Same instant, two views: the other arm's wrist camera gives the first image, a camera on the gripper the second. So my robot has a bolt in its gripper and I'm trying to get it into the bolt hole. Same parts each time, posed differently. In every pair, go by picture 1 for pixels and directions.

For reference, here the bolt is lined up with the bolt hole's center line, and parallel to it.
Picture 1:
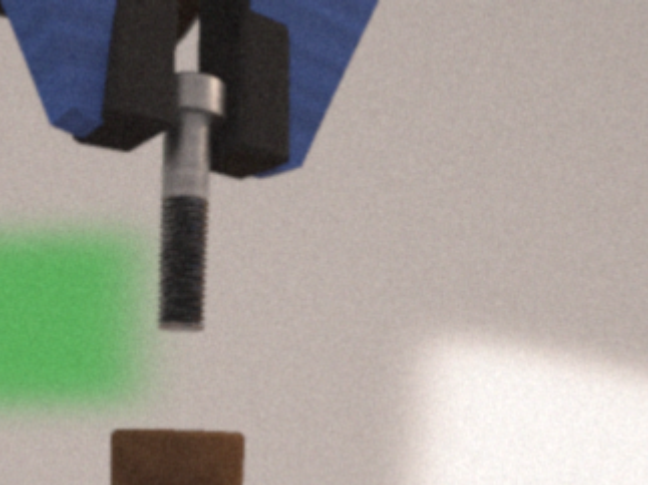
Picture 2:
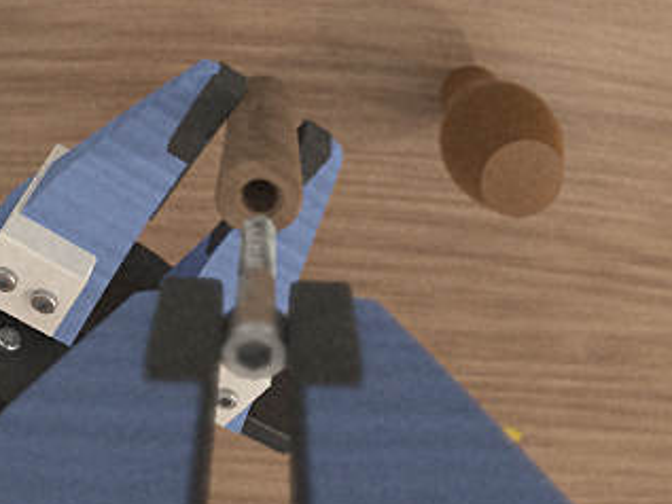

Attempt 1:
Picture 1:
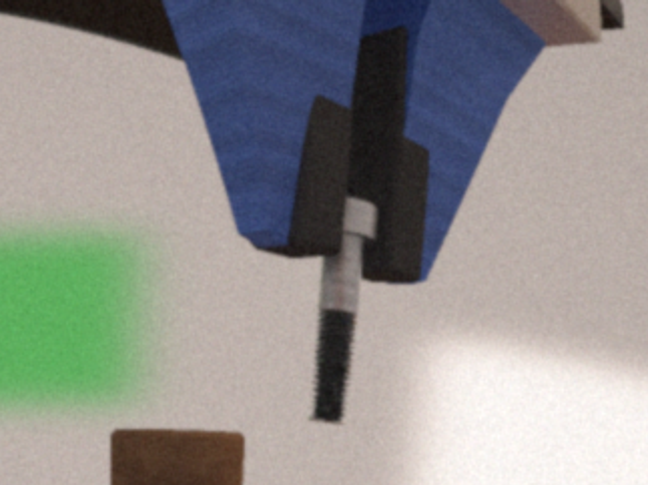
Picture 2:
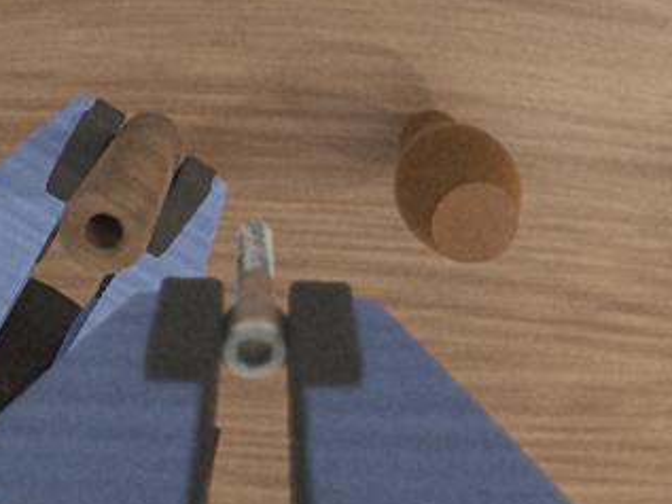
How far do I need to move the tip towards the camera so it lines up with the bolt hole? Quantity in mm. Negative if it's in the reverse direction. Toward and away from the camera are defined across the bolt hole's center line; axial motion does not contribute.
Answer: +12.3

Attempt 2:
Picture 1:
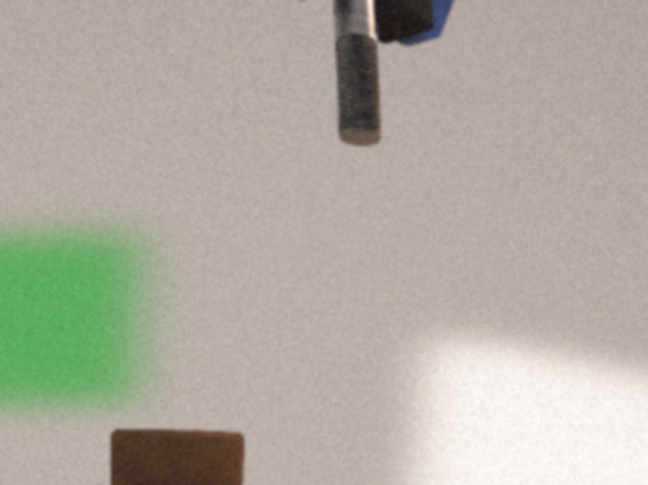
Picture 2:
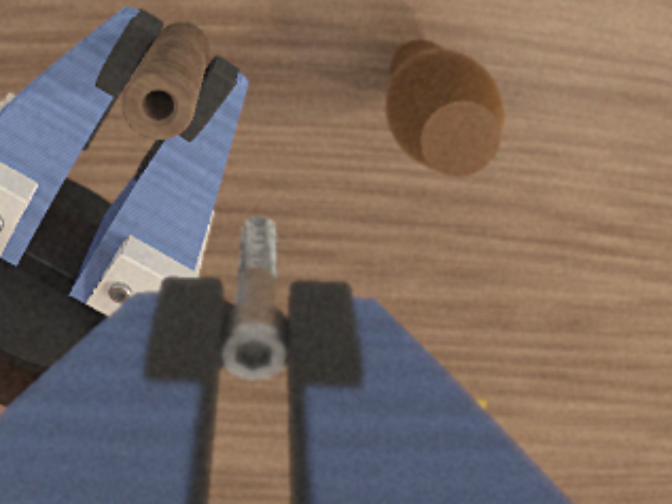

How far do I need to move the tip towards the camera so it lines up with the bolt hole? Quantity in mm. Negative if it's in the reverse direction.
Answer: +5.7
